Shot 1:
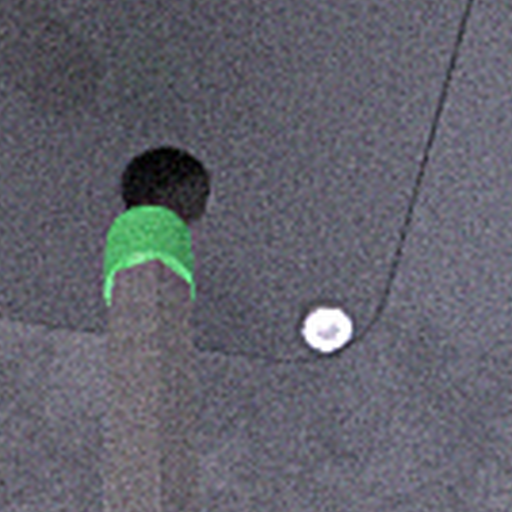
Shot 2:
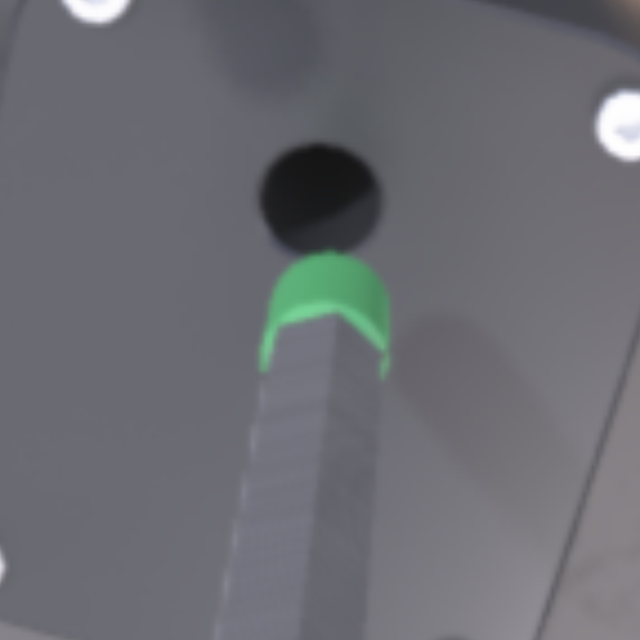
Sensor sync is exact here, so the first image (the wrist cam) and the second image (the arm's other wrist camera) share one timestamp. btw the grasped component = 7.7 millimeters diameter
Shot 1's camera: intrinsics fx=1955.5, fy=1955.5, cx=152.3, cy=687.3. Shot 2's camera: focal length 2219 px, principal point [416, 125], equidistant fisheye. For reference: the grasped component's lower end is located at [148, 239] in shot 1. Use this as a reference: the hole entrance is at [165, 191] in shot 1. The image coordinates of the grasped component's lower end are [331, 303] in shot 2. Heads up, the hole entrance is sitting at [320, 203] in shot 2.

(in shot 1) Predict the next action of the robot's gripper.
Move the grasped component 1.6 mm right and 2.1 mm farther from the camera. Then push it straight in.
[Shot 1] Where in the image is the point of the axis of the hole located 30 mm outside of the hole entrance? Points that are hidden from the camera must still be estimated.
[166, 353]
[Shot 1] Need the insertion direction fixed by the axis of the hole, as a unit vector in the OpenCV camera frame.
[0.00, -0.65, 0.76]
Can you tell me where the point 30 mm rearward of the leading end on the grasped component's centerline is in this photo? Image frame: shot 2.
[303, 514]
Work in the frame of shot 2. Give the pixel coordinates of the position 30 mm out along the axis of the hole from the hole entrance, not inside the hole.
[294, 372]
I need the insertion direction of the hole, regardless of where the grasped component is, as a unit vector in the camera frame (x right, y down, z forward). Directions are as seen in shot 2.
[0.01, -0.29, 0.96]
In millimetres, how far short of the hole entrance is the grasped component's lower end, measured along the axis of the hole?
13.7 mm
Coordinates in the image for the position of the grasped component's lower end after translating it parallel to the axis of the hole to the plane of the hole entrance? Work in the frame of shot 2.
[340, 232]
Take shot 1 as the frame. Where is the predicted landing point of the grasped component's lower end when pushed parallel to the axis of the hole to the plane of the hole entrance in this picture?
[149, 171]
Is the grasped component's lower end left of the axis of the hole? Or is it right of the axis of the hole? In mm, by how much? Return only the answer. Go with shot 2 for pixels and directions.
right, 1.7 mm
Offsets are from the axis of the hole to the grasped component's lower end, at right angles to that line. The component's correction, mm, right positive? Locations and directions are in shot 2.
-1.7 mm
